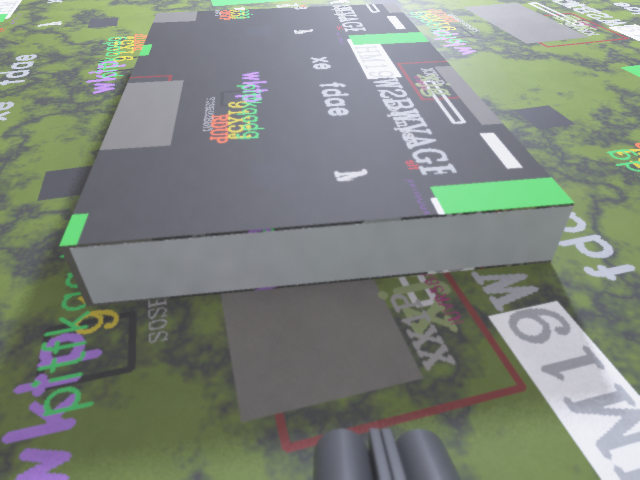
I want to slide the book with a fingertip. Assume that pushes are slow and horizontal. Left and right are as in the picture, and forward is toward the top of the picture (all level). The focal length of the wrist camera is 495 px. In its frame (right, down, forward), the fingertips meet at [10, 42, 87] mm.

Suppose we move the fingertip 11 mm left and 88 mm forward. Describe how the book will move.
It slides along with almost no turn.

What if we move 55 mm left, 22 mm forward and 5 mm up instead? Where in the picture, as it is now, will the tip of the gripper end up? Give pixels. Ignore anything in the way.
[99, 358]
